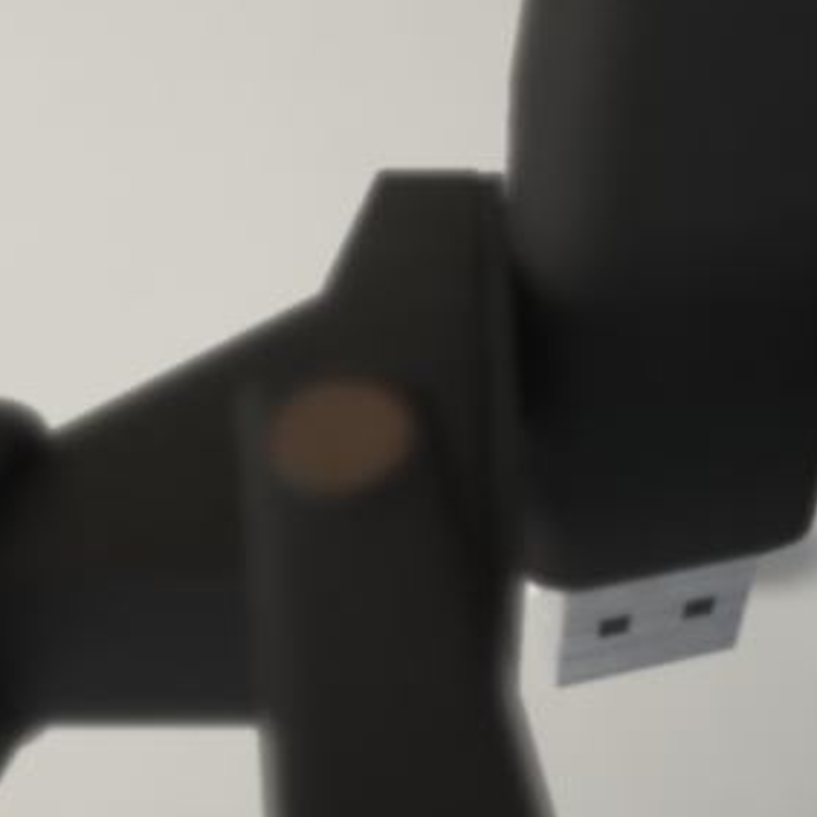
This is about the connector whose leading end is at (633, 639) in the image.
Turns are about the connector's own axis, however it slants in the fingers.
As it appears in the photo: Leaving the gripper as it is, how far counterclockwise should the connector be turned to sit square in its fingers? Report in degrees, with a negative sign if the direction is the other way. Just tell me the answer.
-14
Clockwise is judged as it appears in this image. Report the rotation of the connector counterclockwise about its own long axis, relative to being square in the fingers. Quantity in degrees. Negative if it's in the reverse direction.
14
